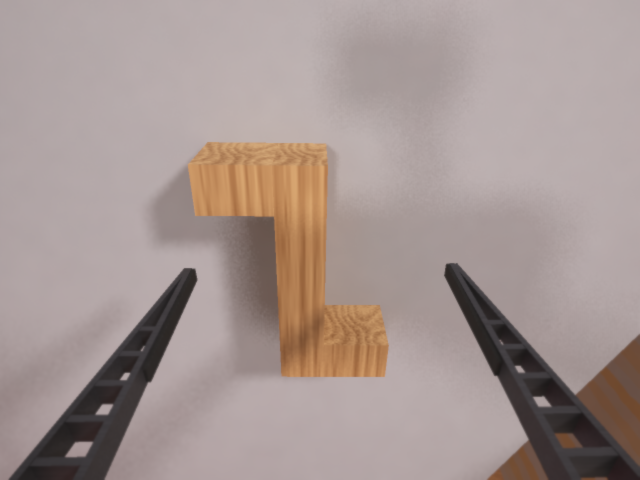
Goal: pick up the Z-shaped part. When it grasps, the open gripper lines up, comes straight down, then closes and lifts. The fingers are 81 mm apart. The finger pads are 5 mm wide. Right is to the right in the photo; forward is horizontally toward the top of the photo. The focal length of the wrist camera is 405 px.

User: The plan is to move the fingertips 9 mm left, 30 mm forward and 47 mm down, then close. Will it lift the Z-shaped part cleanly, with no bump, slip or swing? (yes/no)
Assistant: no

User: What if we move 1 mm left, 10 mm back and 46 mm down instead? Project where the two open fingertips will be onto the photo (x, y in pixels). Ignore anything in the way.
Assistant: [224, 235] and [409, 232]

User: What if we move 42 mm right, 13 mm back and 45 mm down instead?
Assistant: [322, 242] and [506, 238]

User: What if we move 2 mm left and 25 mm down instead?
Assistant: [207, 237] and [419, 233]

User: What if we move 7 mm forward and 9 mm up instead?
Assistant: [185, 271] and [456, 266]
